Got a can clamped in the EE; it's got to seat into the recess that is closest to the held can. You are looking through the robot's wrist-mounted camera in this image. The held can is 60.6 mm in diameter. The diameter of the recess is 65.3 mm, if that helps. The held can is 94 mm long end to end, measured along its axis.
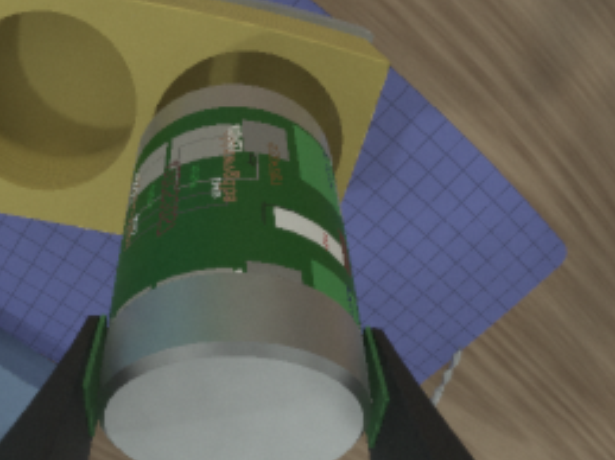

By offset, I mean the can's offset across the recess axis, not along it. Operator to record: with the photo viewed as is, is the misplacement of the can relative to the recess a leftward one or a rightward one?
Leftward
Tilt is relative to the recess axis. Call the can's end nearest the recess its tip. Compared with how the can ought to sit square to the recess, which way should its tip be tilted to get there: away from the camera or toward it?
Away from the camera
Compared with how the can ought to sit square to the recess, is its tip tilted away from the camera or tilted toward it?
Toward it
